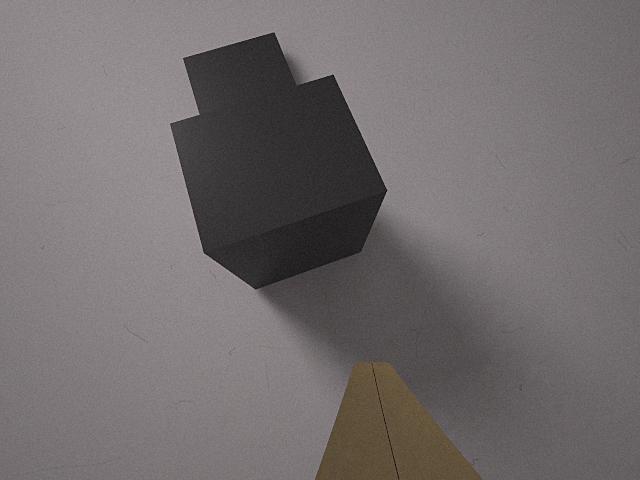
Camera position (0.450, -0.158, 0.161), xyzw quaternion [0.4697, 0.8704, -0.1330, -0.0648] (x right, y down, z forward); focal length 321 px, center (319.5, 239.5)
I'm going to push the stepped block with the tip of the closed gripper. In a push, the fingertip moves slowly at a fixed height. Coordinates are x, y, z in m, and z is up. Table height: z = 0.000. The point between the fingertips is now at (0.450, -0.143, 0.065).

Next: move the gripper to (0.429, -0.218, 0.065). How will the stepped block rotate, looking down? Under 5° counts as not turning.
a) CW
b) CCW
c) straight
a

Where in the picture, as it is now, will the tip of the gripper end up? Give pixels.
(209, 180)

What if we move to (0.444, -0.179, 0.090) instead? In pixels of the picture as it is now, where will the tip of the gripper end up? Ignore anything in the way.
(262, 259)

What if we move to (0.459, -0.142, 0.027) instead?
(346, 382)

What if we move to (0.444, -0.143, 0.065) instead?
(380, 350)

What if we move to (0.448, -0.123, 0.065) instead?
(437, 406)

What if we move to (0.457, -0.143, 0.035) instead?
(348, 379)

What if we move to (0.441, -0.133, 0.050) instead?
(405, 359)

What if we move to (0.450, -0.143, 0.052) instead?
(365, 364)
